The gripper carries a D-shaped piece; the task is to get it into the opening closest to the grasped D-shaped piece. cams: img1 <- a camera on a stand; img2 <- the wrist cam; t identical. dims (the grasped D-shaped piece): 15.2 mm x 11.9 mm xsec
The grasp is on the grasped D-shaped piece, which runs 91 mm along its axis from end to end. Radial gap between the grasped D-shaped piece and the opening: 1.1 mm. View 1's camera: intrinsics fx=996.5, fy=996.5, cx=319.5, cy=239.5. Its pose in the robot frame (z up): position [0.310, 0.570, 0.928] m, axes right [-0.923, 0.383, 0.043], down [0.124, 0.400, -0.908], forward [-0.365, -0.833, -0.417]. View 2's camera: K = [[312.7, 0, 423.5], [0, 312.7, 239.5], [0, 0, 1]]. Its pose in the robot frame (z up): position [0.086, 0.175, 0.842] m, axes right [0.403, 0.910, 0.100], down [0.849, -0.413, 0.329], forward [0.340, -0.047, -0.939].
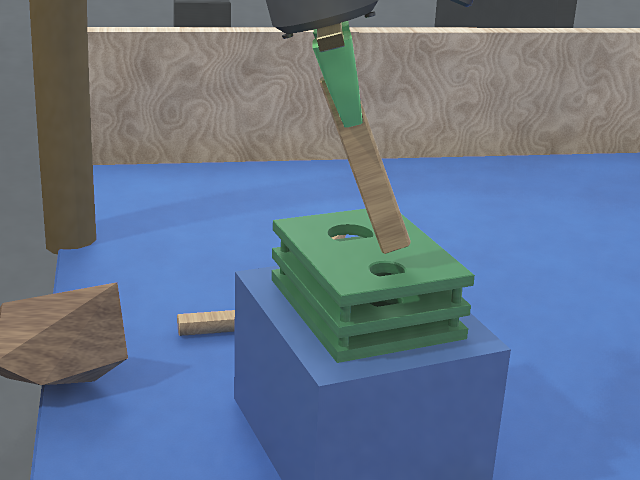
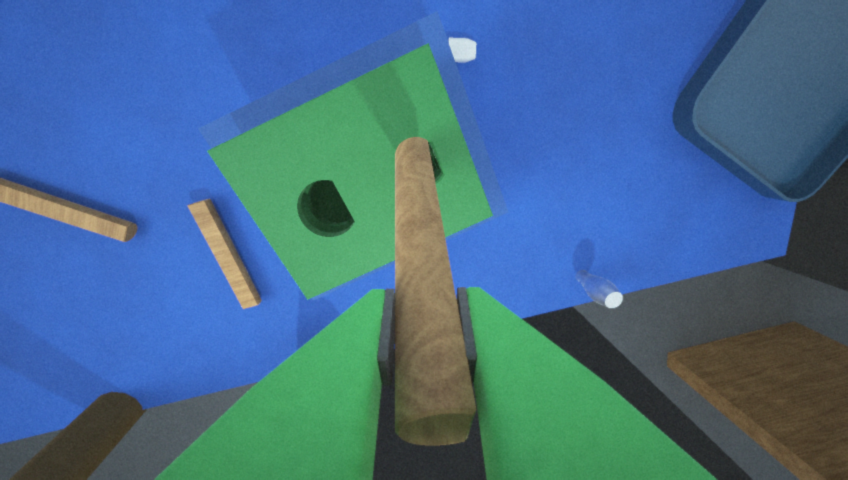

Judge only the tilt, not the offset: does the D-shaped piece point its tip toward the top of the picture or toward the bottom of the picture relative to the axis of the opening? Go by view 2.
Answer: Up
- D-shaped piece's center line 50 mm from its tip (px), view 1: [363, 155]
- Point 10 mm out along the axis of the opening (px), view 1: [388, 250]
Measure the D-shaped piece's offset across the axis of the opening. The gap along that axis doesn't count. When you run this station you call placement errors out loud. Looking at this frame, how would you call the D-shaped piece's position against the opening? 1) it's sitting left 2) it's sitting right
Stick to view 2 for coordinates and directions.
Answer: 1
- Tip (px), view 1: [396, 247]
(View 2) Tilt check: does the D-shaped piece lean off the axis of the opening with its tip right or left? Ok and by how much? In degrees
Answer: Right, 1°
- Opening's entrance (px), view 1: [387, 269]
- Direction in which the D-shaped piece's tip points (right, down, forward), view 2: [-0.07, -0.66, 0.75]
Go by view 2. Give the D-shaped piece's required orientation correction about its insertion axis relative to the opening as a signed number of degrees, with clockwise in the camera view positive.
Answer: -23°
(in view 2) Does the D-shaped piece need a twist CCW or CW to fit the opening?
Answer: It needs a 23° twist CCW.
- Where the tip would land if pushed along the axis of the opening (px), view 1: [394, 265]
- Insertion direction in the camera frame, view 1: [-0.04, 0.91, 0.42]
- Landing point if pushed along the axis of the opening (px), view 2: [413, 154]
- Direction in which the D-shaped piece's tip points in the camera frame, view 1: [0.34, 0.87, 0.36]
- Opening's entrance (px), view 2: [425, 163]
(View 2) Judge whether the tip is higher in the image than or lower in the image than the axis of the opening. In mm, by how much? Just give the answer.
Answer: Higher, 3.8 mm
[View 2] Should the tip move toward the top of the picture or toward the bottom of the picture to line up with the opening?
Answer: Down
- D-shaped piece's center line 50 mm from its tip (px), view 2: [425, 248]
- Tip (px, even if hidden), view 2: [415, 156]
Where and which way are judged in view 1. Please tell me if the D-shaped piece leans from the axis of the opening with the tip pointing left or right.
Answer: Right
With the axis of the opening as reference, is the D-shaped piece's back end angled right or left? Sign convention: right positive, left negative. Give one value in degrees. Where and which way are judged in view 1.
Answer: -22
